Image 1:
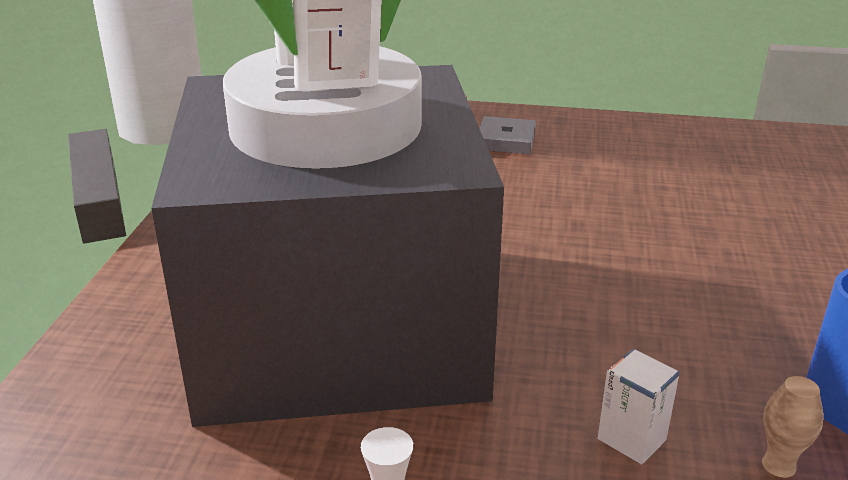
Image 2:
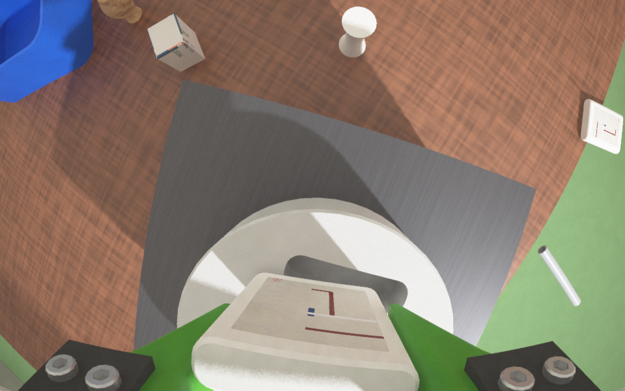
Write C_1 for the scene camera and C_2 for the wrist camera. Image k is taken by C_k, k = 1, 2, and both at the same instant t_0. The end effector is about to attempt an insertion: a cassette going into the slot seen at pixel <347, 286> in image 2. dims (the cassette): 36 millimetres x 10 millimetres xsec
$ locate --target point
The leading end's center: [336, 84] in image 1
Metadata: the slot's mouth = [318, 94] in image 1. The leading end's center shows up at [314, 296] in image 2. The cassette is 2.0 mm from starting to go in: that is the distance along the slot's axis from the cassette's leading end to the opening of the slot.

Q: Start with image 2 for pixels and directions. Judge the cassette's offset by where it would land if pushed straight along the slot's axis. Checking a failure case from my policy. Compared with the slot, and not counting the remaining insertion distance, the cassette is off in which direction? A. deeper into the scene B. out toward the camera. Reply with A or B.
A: A
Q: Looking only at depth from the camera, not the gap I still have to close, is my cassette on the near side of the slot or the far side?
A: It's on the far side.
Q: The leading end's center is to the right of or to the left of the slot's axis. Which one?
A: Left
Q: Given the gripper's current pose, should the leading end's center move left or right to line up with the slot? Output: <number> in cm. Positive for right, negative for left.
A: +0.94
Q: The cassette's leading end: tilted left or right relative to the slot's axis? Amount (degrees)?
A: Right, 1°
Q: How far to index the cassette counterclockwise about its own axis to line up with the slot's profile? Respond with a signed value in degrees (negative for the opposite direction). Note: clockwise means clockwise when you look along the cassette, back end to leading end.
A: -8
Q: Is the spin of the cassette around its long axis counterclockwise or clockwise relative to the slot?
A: Counterclockwise
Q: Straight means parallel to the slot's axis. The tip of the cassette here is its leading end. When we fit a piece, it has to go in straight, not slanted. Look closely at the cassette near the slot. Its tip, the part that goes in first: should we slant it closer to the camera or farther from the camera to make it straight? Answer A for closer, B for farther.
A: A
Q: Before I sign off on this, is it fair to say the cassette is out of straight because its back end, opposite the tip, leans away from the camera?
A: No
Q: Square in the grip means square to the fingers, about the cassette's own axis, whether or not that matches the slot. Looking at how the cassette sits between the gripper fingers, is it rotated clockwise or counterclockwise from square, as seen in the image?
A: Clockwise
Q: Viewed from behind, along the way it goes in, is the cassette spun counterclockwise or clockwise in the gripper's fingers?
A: clockwise
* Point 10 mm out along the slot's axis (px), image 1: [316, 72]
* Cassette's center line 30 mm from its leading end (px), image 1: [337, 19]
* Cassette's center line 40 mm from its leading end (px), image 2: [306, 362]
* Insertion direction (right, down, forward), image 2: [0.01, -0.11, 0.99]
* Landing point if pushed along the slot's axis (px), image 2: [314, 294]
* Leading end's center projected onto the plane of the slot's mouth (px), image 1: [336, 89]
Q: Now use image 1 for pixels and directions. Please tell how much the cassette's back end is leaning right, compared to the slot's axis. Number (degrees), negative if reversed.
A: +3
